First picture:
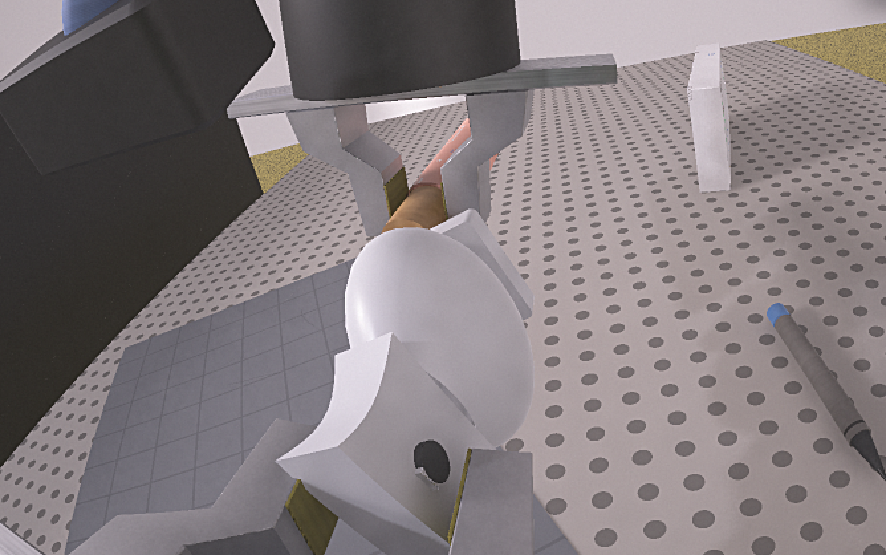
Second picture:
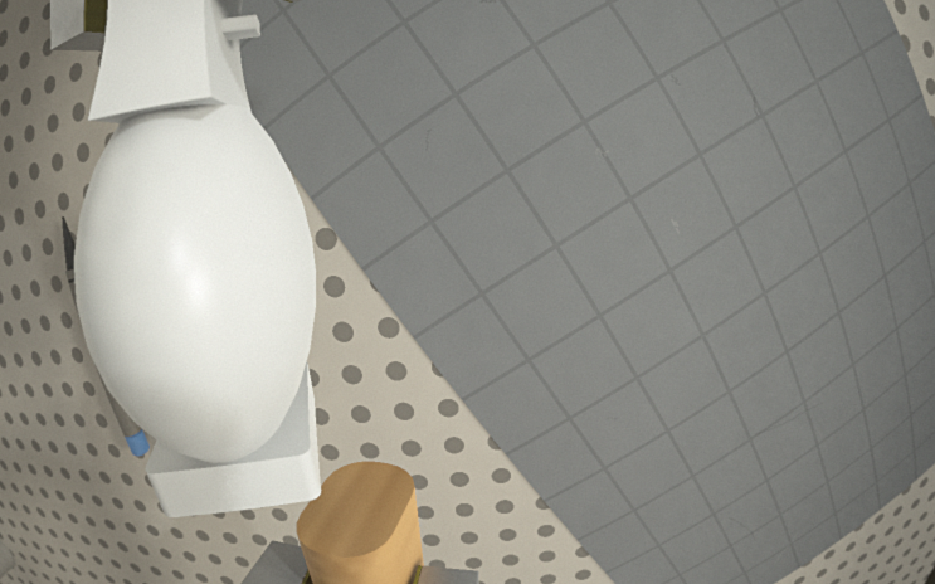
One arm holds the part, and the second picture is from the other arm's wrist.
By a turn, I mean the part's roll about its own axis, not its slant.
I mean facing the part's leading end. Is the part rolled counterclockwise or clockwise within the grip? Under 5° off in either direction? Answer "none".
Clockwise
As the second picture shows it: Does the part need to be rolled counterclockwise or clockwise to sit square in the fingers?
Clockwise
